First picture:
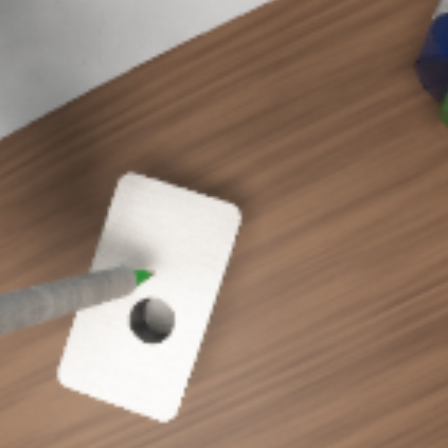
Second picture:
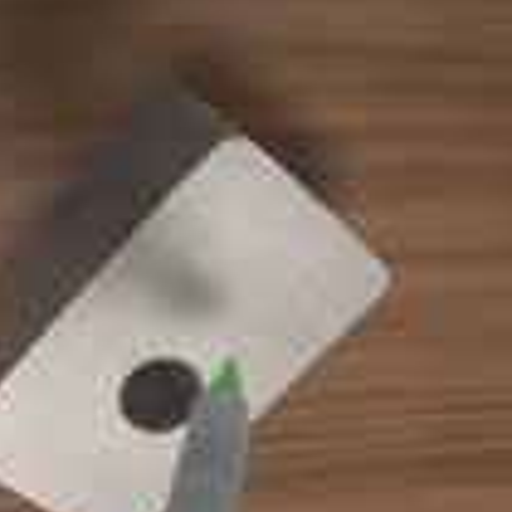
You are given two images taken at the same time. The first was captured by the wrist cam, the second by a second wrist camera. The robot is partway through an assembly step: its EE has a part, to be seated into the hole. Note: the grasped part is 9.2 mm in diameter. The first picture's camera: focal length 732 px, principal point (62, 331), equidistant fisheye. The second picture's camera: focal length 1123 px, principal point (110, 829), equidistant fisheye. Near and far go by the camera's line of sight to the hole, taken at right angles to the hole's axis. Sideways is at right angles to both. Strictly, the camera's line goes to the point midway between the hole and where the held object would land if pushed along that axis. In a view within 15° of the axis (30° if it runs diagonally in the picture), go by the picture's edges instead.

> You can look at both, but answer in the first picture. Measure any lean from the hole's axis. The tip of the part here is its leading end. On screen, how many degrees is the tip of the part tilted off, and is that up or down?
7°, up
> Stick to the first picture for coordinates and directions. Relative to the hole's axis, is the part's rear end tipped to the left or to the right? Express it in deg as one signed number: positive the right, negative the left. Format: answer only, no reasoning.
-20
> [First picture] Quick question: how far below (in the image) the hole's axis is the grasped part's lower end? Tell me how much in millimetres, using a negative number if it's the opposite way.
-16.2
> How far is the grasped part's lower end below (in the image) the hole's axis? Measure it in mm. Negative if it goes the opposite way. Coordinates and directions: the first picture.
-16.2
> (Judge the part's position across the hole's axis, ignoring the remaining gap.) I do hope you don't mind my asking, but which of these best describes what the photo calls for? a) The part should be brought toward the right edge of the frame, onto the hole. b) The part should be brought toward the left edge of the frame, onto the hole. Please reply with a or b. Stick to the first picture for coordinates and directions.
b
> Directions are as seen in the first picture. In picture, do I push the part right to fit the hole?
No
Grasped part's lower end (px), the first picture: (153, 273)
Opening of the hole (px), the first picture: (152, 320)
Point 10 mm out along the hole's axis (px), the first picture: (148, 322)
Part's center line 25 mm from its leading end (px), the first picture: (116, 283)
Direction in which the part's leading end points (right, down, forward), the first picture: [0.55, -0.18, 0.82]
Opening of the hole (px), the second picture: (161, 395)
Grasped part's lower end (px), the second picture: (232, 360)
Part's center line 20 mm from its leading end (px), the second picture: (221, 411)
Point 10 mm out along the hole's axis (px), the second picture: (174, 421)
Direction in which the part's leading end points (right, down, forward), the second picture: [0.17, -0.74, 0.65]
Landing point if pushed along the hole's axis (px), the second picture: (209, 325)
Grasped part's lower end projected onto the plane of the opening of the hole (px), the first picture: (158, 273)
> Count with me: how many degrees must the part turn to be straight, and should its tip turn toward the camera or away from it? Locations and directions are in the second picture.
11 degrees, toward the camera.
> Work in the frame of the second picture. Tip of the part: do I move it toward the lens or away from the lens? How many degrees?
Toward the lens, 11°
